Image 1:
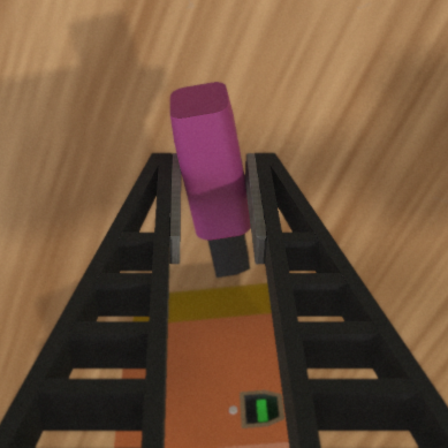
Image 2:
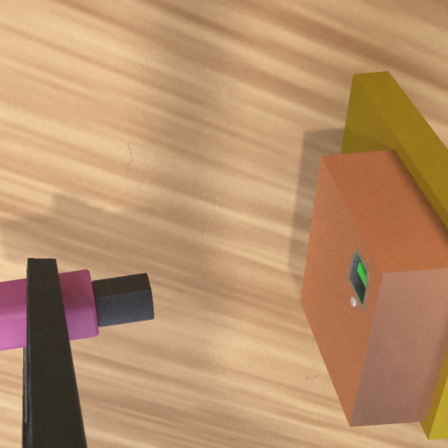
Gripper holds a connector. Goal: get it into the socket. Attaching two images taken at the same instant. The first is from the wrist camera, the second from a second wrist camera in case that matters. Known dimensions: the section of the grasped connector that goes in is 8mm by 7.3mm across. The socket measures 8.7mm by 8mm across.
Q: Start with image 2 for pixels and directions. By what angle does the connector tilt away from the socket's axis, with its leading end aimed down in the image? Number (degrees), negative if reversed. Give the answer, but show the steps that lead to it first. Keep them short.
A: Leading end at [150, 294]
30 mm back along its center line: [10, 314]
If it were straight, that would be at [9, 305]
The difference has a component of 9.4 px down in the image
At about 4.69 px/mm, that's 9.4 / 4.69 = 2.0 mm
Its rear end leans asin(2.0 / 30) = 4° that way, so its leading end points up in the image
Answer: -4
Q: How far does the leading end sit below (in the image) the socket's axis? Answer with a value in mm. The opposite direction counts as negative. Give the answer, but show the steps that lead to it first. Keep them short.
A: Leading end at [150, 294], socket at [358, 276]
Gap along the axis ≈ 42.4 mm
Pushed straight in, it lands at [353, 277]
Its miss has a component of 0.5 px down in the image
Scale that way ≈ 4.82 px/mm
Offset = 0.5 / 4.82 = 0.1 mm
Answer: 0.1
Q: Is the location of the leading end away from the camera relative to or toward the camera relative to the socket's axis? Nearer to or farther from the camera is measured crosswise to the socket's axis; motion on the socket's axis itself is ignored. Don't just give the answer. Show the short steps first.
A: Image 2: leading end at [150, 294], socket at [358, 276]
Image 1: leading end at [232, 263], socket at [261, 408]
Let g be the gap along the axis, d the offset away from image 2's camera, and s the offset downward in image 2
s ≈ 0.1 mm
In image 2 it looks 41.4 mm out along the axis: 0.95 g + 0.31 d = 41.4
In image 1 it looks -2.4 mm across the axis (right is positive): -0.64 d - 0.77 s = -2.4
Solving: g = 42.4 mm, d = 3.6 mm
Answer: away
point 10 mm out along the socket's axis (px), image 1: [258, 378]
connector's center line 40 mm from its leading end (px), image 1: [198, 100]
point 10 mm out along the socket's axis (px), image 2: [309, 280]
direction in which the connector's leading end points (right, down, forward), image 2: [0.99, -0.15, -0.05]
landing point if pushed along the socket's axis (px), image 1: [250, 400]
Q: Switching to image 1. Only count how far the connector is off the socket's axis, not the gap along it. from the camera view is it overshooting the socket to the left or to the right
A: to the left
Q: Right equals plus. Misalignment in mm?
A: -2.4 mm
